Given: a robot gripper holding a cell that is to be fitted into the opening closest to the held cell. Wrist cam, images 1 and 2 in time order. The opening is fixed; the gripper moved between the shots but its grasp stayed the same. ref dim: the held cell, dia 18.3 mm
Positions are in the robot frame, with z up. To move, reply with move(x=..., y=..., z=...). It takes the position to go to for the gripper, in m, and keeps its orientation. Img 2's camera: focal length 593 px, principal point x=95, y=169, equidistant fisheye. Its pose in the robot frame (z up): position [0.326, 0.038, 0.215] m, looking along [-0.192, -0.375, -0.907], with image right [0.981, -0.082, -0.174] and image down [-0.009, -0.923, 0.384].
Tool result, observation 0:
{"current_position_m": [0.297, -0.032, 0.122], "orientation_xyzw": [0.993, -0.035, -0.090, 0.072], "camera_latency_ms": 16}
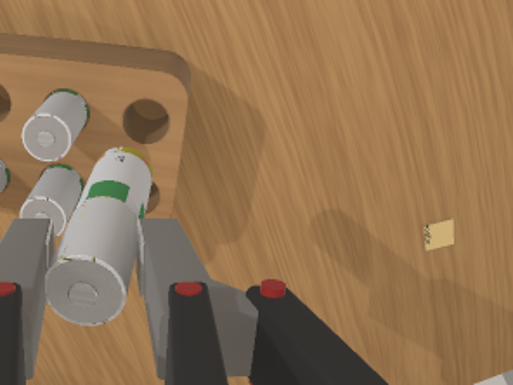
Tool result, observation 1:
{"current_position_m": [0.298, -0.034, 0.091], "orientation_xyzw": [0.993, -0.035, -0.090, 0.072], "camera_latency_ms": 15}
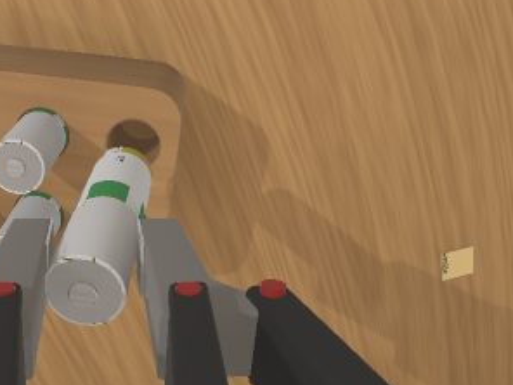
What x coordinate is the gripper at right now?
0.298
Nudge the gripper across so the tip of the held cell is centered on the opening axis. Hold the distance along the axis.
move(x=0.298, y=-0.034, z=0.091)
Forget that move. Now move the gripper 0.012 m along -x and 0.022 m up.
move(x=0.286, y=-0.034, z=0.113)
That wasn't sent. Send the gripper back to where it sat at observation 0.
move(x=0.297, y=-0.032, z=0.122)
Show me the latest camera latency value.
15 ms
